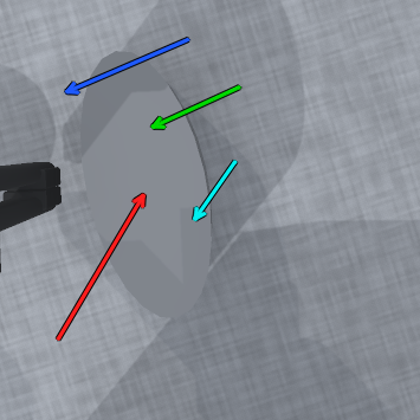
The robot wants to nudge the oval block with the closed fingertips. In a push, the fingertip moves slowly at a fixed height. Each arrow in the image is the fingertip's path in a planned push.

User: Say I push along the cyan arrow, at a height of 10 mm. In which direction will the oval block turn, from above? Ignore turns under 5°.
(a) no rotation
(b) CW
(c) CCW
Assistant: b
